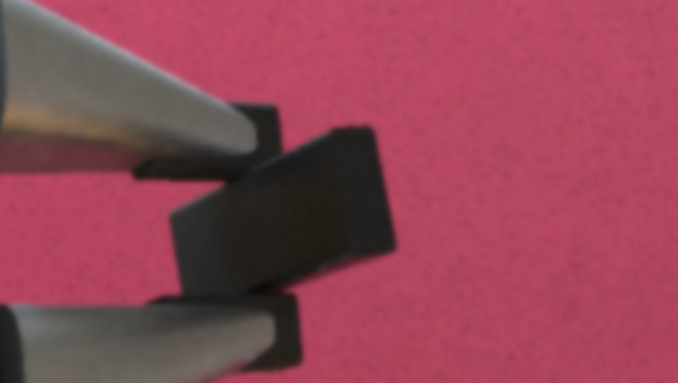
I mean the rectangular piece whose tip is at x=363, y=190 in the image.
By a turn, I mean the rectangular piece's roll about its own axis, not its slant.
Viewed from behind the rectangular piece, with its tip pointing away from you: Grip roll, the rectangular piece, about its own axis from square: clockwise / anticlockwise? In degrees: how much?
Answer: clockwise, 5°

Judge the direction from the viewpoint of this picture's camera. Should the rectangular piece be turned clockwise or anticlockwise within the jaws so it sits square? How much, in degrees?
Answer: clockwise, 5°
